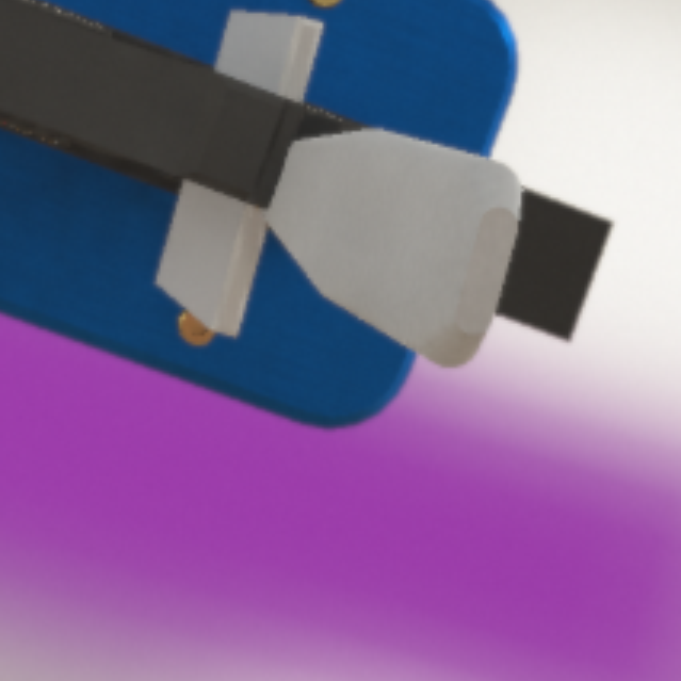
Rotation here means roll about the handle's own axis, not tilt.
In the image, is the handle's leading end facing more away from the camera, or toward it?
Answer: Toward
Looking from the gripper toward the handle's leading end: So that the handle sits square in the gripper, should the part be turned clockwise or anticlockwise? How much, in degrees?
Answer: 5° anticlockwise
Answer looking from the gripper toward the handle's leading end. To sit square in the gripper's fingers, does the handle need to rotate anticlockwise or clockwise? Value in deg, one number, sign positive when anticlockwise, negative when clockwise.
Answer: 5
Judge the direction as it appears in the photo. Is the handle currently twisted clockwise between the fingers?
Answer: No
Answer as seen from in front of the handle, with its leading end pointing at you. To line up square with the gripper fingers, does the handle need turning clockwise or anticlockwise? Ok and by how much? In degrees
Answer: 5° clockwise
